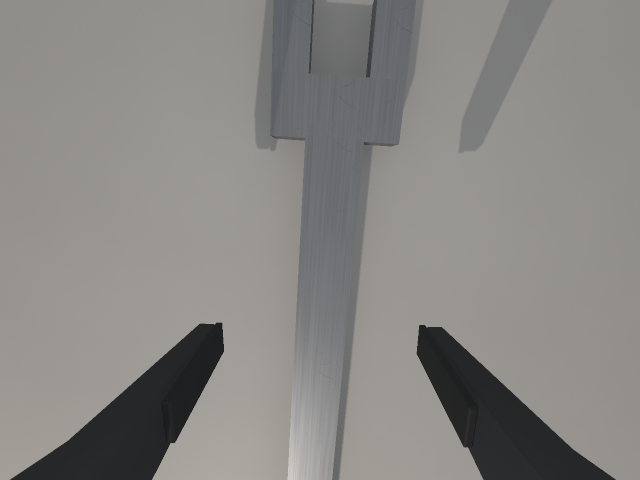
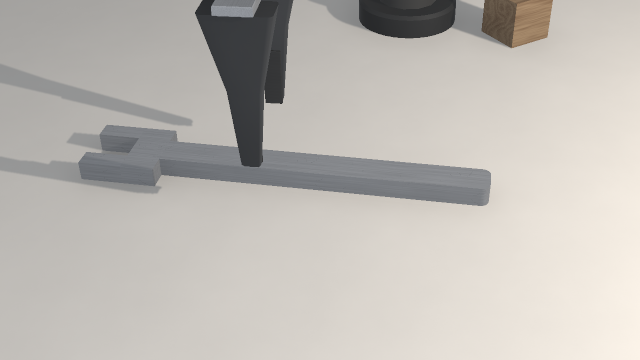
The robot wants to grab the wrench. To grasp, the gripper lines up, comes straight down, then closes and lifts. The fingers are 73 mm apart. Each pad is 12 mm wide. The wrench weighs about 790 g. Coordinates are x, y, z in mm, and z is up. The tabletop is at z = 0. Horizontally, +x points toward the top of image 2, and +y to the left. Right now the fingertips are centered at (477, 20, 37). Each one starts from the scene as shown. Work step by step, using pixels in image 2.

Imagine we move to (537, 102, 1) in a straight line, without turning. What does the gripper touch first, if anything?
Path of the gripper's tip: (264, 130) to (162, 130)
Height above the table: 37 mm to 1 mm
After 72 mm, a finger hits the wrench at (172, 157).
Answer: The wrench

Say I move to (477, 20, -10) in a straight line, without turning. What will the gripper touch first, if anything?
Path of the gripper's tip: (264, 130) to (267, 188)
Height above the table: 37 mm to -10 mm
After 37 mm, a finger hits the table at (268, 147).
Answer: The table

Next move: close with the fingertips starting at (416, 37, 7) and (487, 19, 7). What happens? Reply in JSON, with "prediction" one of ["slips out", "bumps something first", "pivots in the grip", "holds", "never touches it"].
Open fingertips: (235, 222) and (268, 160)
Their height above the table: 7 mm
Way in: a finger hits the wrench at (276, 153).
Answer: {"prediction": "bumps something first"}

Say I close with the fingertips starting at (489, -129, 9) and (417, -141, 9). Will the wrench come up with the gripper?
Open fingertips: (480, 152) and (517, 214)
Their height above the table: 9 mm
Way in: clear.
The fingers overlap it by 4 mm from their tips.
They only catch its edge, so the first finger pushes it aside.
Answer: No

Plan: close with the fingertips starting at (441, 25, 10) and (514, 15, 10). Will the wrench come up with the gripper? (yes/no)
Open fingertips: (256, 194) and (275, 136)
Their height above the table: 10 mm
Way in: clear.
The fingers overlap it by 4 mm from their tips.
Width at the pads: 23 mm
Once gripped, the pads press on it head-on.
Weight: about 790 g
Center of mass: (266, 167), 1 mm horizontally from the middle of where it's gripped
The pads can hold that.
Answer: yes
